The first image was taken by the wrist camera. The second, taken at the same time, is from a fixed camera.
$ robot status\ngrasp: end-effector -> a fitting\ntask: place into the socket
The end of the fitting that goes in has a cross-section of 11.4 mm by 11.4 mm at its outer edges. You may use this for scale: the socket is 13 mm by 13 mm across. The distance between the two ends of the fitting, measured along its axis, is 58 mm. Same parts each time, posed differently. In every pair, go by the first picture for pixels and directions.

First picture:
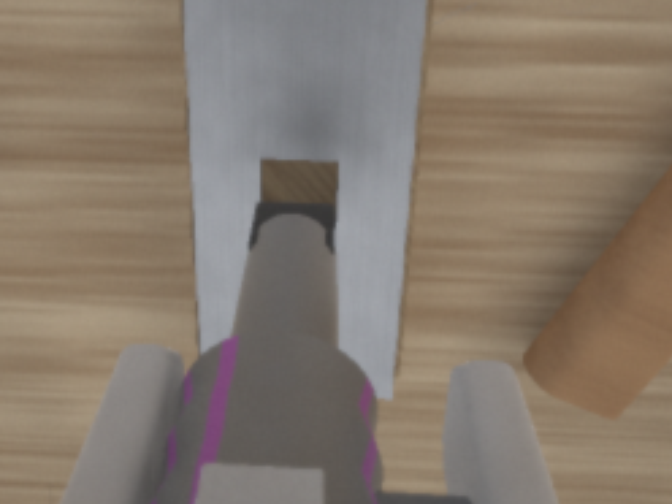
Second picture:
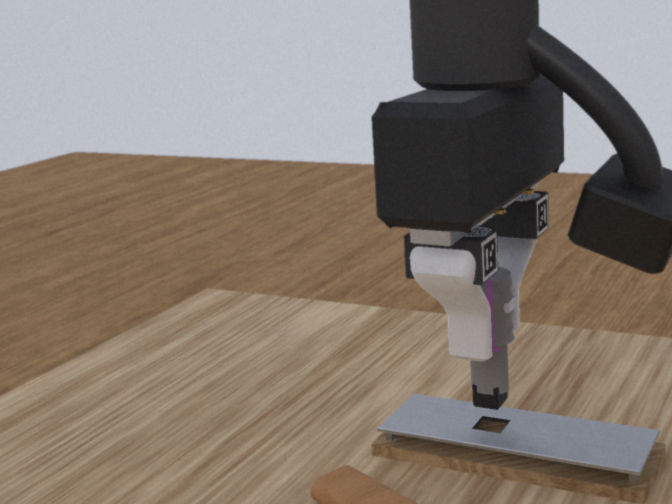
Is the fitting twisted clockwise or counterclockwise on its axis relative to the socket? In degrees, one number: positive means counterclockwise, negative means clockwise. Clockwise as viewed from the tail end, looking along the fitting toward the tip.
0

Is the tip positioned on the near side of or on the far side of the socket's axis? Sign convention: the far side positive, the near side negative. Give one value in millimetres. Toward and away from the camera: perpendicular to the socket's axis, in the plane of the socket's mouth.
0.0

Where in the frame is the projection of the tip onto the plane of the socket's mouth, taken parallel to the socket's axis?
(298, 194)

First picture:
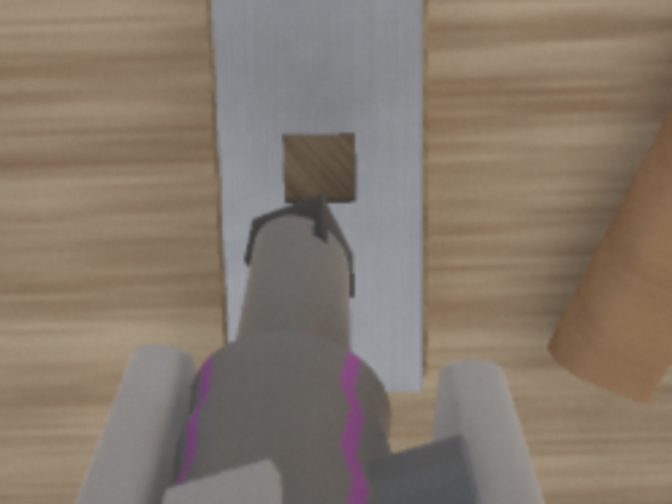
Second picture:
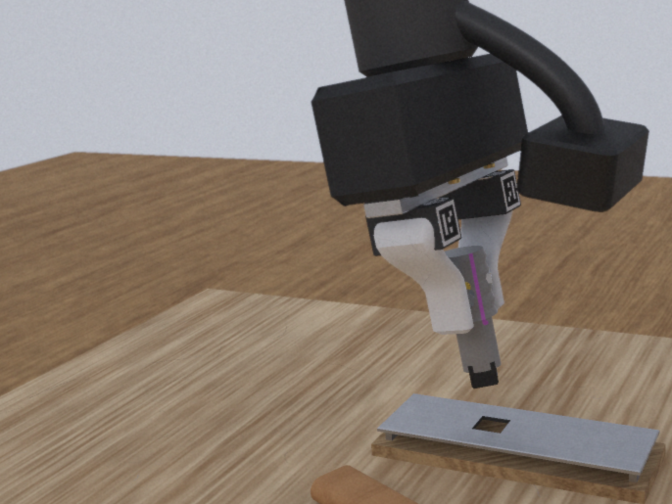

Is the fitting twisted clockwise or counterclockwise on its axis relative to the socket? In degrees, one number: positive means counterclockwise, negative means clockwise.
23

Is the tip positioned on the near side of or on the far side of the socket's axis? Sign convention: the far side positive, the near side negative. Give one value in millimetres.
3.2

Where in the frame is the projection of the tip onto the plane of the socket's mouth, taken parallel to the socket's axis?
(305, 185)

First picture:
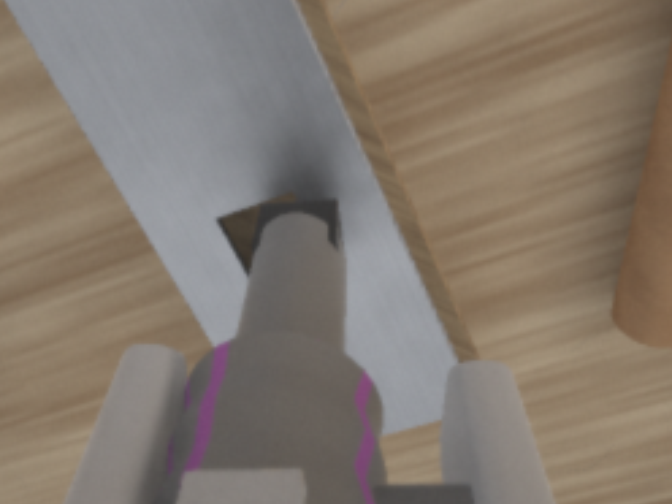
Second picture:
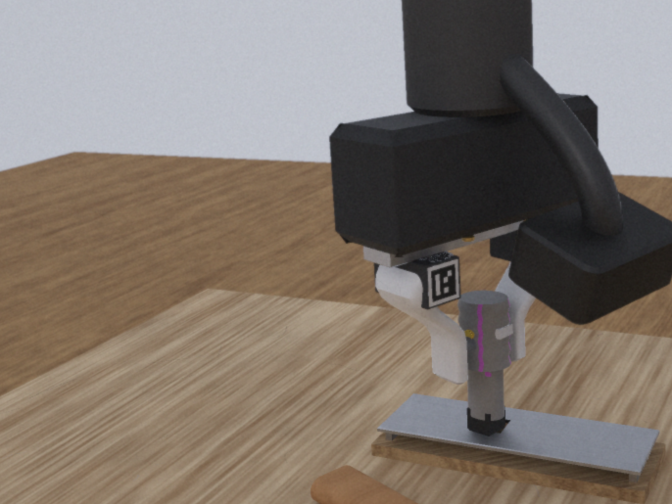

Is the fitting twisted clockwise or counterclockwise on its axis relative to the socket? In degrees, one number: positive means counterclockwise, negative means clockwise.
-16

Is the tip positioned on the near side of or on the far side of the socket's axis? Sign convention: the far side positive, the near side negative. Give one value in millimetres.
-2.7

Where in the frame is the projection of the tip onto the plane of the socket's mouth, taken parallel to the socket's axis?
(304, 227)

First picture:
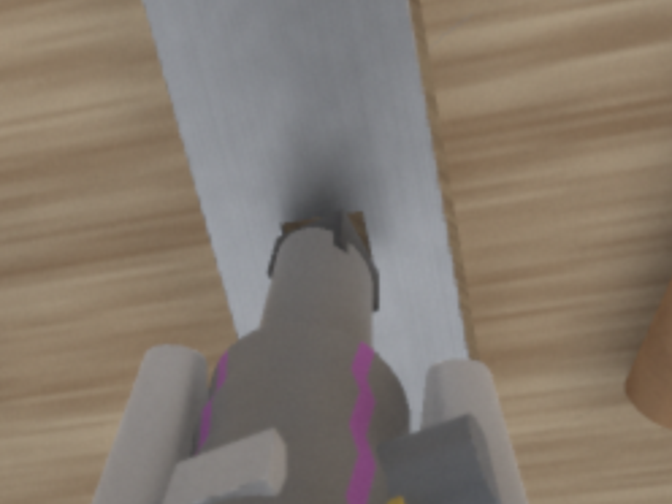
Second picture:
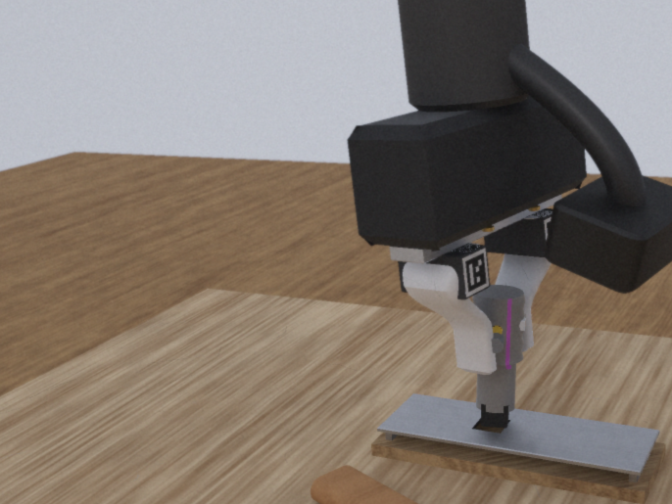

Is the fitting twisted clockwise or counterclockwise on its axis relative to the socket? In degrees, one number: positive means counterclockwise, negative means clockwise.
17

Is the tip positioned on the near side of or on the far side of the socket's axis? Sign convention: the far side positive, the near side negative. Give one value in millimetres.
-1.7

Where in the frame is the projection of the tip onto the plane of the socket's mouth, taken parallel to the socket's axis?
(328, 243)

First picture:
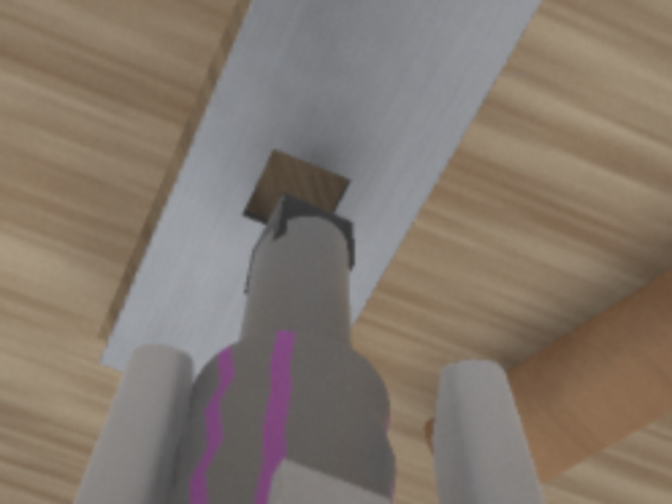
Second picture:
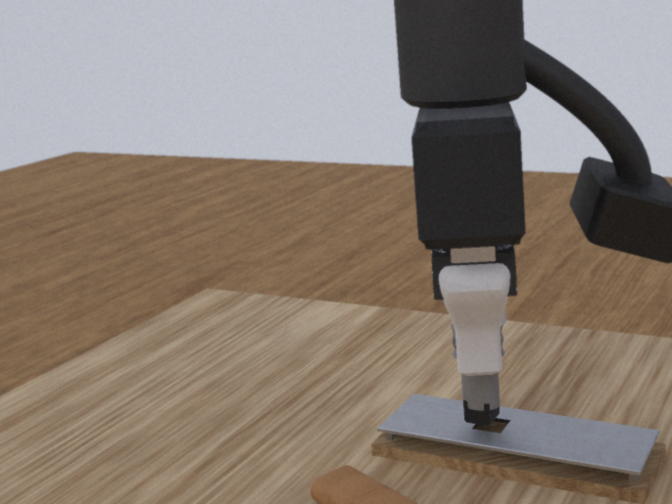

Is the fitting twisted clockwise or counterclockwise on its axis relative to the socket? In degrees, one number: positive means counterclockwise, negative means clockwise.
-2

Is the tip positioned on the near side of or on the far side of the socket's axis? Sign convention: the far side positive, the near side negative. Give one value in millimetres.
3.7

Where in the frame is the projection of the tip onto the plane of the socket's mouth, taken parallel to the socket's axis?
(303, 219)
